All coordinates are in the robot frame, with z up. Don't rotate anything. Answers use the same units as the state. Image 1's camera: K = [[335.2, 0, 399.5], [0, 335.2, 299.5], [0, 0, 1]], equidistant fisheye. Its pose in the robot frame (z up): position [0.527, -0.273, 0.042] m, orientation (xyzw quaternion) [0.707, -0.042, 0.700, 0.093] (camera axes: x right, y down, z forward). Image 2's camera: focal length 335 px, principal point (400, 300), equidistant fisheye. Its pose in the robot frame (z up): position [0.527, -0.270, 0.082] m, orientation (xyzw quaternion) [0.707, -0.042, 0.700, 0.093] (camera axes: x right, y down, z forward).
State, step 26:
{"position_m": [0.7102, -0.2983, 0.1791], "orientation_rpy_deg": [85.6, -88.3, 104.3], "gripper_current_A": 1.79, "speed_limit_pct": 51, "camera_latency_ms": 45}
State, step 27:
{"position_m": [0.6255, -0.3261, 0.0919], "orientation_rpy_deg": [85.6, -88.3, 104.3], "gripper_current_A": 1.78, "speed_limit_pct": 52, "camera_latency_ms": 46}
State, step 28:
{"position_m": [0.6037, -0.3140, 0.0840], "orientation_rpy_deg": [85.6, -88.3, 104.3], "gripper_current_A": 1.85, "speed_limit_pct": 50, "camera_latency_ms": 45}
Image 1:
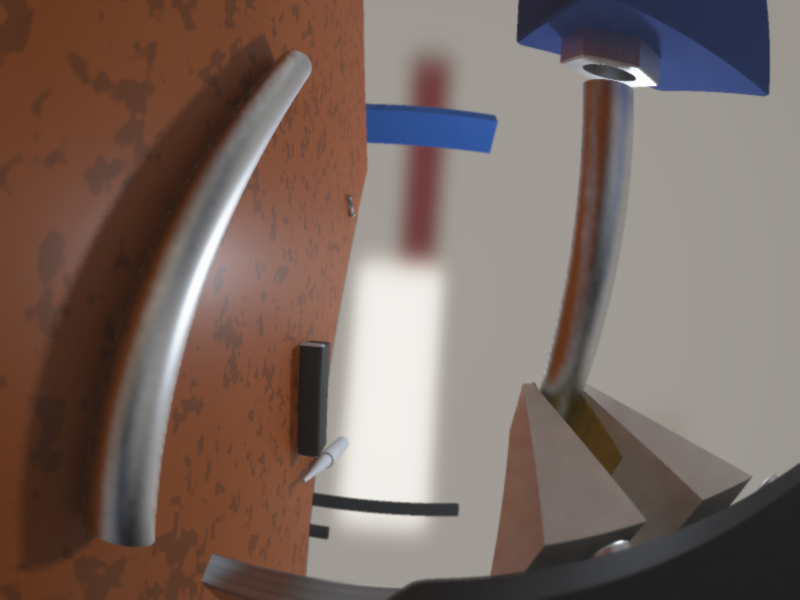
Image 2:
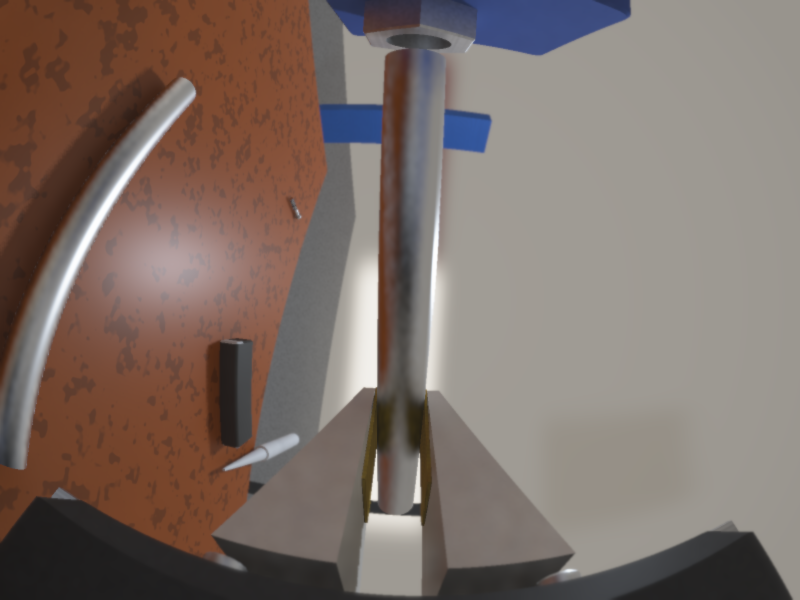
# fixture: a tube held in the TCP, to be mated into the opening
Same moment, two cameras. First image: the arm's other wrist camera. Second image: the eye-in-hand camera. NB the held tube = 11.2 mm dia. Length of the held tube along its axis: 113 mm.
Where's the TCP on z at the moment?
0.0840
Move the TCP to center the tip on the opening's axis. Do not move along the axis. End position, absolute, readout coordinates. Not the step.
[0.6043, -0.3138, 0.0844]
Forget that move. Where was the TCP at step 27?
[0.6255, -0.3261, 0.0919]
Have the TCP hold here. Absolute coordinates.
[0.6037, -0.3140, 0.0840]
